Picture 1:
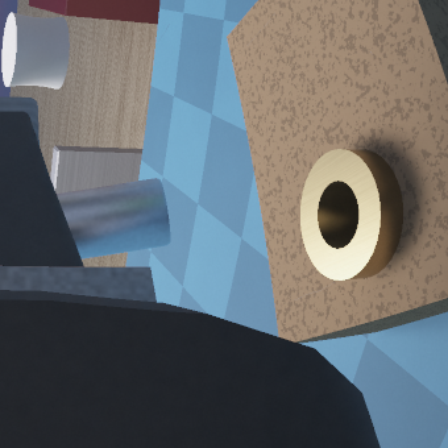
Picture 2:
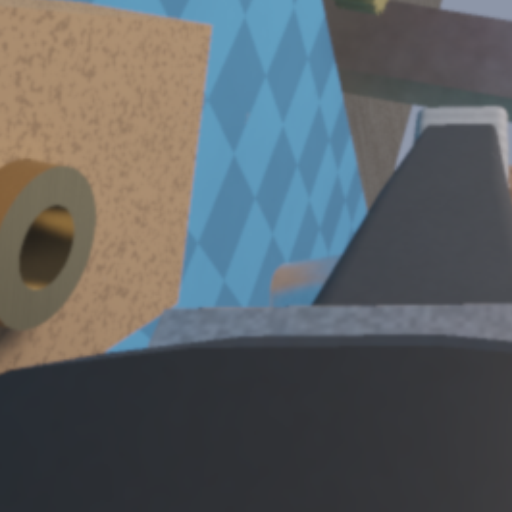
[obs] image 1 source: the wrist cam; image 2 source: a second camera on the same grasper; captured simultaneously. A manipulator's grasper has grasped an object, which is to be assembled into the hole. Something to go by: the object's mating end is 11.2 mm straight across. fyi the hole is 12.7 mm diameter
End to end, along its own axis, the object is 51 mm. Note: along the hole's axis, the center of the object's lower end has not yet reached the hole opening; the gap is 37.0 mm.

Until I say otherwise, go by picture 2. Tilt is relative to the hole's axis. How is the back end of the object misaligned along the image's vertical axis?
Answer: Tilted up
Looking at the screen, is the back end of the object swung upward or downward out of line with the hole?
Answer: upward
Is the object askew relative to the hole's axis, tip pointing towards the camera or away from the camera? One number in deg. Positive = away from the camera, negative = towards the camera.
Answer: 11
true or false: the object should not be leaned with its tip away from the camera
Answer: true
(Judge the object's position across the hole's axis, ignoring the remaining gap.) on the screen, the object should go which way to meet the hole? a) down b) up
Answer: b
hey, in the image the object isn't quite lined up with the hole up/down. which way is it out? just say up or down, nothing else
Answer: down
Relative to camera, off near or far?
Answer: Far
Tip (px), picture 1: (164, 211)
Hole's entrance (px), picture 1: (337, 214)
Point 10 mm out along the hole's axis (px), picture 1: (295, 215)
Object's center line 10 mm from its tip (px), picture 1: (104, 221)
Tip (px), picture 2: (286, 301)
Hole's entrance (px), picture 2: (47, 247)
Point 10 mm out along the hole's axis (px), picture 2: (111, 259)
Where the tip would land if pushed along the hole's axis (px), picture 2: (50, 254)
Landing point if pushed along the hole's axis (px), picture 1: (340, 209)
